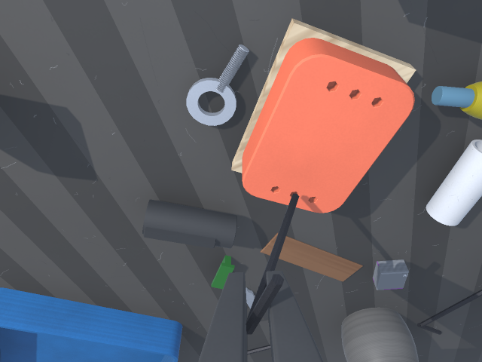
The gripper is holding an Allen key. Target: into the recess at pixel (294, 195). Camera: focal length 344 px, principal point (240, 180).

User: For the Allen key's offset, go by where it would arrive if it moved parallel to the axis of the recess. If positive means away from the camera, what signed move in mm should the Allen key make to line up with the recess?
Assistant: +3.6 mm

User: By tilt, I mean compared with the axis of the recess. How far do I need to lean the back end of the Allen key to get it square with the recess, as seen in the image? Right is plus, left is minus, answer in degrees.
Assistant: 17°

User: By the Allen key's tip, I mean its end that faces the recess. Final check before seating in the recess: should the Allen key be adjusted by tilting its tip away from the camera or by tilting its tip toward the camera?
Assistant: It should be adjusted by tilting its tip 11° toward the camera.

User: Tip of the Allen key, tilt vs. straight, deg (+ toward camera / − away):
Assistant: -11°
